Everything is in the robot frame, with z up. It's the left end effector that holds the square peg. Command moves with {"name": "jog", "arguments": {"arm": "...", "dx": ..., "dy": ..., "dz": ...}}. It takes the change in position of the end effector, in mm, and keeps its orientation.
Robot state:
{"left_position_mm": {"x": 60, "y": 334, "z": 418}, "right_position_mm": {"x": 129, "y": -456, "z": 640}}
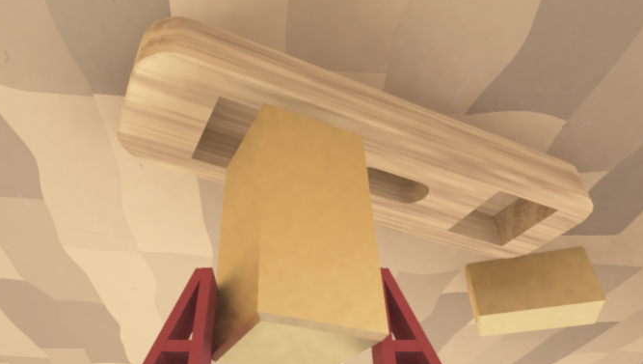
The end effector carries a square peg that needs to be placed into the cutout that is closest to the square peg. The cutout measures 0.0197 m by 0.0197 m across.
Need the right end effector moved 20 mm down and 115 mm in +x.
{"name": "jog", "arguments": {"arm": "right", "dx": 115, "dy": 0, "dz": -20}}
